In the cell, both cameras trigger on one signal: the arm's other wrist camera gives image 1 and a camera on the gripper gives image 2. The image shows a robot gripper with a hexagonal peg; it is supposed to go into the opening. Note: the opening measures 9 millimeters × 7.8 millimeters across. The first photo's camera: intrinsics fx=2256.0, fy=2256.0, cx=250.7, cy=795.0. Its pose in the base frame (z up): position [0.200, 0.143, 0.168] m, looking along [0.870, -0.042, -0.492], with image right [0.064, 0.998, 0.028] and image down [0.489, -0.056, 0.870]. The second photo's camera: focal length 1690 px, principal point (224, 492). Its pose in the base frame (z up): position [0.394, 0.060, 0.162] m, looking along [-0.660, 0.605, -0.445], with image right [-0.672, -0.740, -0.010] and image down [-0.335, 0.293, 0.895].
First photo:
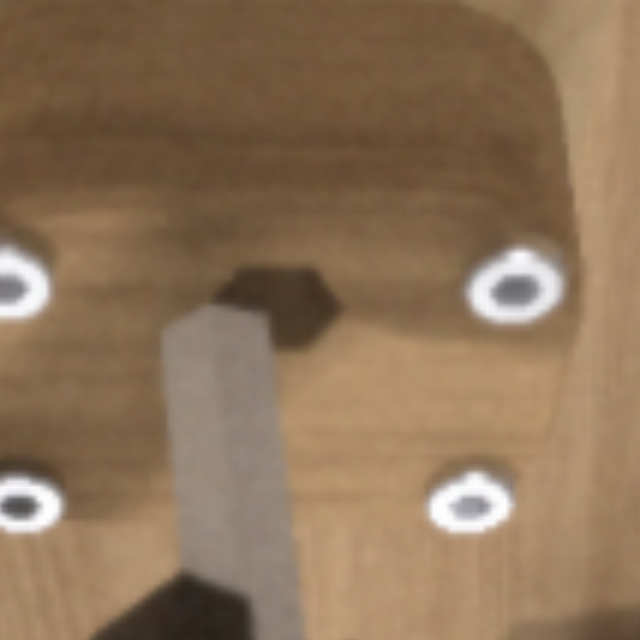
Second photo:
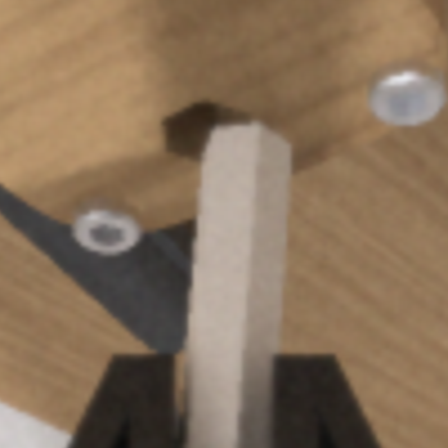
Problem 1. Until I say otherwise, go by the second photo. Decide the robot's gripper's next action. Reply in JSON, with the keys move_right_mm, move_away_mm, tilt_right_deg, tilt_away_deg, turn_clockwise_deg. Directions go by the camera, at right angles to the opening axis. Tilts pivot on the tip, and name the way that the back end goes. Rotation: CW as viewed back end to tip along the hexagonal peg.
{"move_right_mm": -3.2, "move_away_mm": 1.9, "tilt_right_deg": 3, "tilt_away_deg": -1, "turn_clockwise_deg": -21}
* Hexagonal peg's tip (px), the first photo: (217, 343)
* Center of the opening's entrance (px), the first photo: (274, 311)
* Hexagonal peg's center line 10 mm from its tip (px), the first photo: (230, 471)
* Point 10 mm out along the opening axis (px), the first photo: (279, 435)
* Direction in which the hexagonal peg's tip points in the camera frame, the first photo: [-0.09, -0.88, 0.47]
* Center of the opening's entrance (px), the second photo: (209, 135)
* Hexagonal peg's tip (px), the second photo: (247, 150)
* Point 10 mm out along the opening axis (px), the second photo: (208, 232)
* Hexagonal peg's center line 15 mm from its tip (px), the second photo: (235, 303)
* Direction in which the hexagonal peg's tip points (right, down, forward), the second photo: [0.07, -0.90, 0.42]
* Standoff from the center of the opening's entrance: 3.0 mm
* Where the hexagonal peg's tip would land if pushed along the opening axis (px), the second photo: (247, 121)
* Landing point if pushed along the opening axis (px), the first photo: (216, 307)
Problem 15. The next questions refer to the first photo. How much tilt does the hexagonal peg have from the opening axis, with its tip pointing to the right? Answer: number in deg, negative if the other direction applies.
-3
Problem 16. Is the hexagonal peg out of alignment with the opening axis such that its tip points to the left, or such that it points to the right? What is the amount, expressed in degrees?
3° left
